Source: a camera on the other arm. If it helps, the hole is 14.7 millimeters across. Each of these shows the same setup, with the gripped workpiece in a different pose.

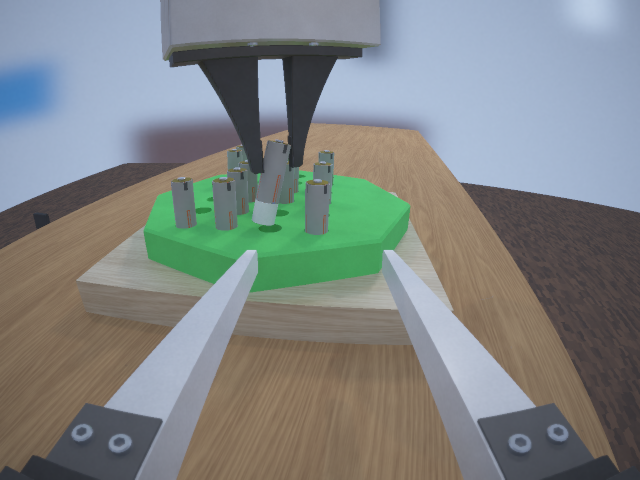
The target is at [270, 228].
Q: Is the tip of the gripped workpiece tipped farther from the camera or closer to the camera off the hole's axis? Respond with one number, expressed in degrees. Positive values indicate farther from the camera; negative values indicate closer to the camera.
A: -4.7

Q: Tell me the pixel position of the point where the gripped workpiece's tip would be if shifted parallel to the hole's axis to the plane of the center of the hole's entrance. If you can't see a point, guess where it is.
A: [263, 227]

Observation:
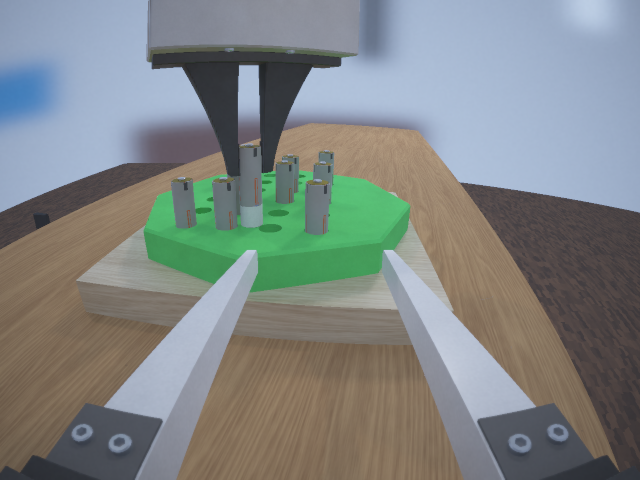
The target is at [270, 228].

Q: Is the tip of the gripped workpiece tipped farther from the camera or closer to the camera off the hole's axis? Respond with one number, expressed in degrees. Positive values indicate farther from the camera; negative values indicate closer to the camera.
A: 0.0

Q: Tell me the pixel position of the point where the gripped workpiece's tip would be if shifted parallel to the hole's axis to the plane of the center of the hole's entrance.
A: [252, 224]

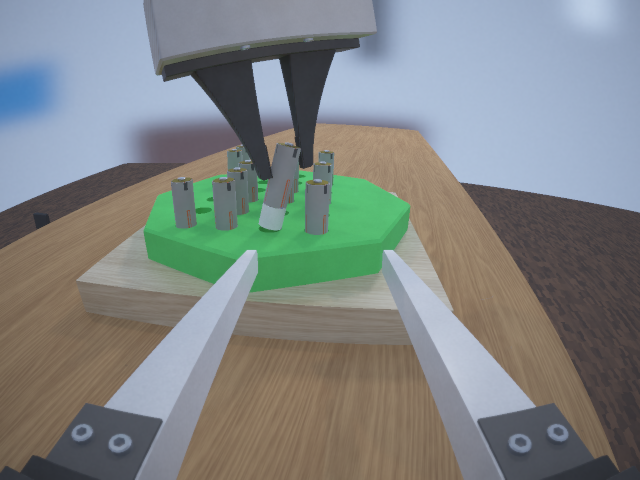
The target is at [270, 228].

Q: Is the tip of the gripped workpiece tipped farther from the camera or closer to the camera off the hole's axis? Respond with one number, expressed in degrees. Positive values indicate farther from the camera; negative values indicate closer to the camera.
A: -1.4

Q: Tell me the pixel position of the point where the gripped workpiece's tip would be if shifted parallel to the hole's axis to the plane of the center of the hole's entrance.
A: [270, 230]
